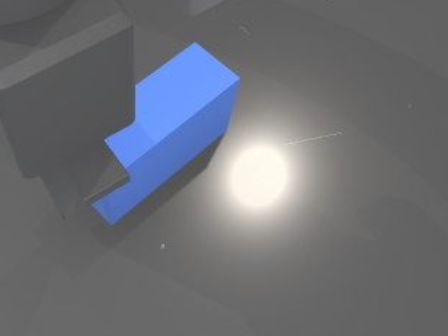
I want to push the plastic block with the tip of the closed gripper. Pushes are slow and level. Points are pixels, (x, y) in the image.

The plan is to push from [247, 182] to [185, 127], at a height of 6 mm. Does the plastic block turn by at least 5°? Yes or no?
Yes
